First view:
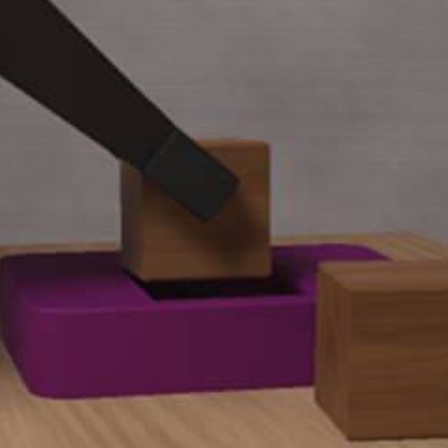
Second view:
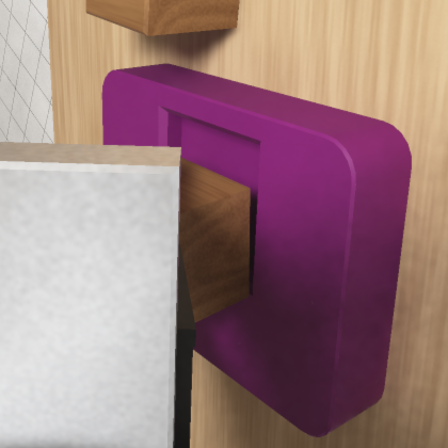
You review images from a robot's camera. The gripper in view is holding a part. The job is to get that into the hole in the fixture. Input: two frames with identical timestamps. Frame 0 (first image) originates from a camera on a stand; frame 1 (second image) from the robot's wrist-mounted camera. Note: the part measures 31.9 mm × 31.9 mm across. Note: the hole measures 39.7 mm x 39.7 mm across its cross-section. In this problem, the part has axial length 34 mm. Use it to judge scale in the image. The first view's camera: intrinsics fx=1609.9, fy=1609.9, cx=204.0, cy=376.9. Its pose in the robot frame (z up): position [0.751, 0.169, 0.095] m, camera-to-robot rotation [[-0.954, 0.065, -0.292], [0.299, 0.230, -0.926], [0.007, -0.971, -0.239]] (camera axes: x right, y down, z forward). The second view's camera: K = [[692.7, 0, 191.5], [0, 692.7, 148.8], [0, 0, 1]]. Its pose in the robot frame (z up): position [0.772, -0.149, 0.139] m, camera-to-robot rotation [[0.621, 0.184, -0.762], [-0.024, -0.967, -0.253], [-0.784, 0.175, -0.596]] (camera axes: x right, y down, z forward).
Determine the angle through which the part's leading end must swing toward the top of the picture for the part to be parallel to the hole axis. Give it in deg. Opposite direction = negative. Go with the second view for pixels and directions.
-3
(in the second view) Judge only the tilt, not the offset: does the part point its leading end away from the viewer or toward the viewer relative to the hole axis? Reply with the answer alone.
Toward
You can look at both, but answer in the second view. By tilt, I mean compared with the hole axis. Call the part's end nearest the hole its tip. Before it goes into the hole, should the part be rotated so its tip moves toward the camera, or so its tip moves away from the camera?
It should be rotated so its tip moves away from the camera.
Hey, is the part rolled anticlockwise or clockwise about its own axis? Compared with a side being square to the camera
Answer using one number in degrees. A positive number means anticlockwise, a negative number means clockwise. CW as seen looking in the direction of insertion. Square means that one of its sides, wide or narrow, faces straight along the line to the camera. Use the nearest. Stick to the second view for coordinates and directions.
-33
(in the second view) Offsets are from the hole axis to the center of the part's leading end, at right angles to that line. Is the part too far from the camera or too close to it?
Too close to the camera, by 2.4 mm.
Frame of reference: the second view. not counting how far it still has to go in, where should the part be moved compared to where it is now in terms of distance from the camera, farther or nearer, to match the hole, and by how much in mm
farther, 2.4 mm
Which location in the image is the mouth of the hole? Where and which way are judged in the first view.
[221, 281]
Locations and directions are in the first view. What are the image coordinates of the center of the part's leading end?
[193, 273]
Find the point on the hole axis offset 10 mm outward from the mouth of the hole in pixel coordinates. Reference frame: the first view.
[221, 242]
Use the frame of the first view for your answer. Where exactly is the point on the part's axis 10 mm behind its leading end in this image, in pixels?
[193, 234]
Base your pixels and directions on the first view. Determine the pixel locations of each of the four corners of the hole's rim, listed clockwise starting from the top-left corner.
[129, 270], [275, 265], [320, 292], [160, 299]
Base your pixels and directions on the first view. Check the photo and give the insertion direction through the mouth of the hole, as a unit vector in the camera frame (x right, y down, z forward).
[-0.01, 0.97, 0.24]
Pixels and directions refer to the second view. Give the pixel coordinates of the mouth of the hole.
[203, 195]
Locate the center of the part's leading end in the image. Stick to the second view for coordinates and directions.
[212, 222]
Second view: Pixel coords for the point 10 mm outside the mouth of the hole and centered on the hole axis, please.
[175, 203]
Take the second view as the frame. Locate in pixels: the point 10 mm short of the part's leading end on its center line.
[184, 233]
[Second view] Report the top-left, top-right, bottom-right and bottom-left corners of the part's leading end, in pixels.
[178, 157], [250, 189], [249, 291], [181, 249]
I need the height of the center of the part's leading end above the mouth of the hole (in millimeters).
1.1 mm
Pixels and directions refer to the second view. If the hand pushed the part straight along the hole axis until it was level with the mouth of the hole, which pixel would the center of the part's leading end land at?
[215, 221]
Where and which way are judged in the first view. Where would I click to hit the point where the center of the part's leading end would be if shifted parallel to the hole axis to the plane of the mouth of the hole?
[193, 278]
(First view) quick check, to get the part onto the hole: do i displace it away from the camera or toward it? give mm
toward the camera, 4.2 mm
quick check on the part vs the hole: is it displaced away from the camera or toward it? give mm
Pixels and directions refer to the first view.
away from the camera, 4.2 mm
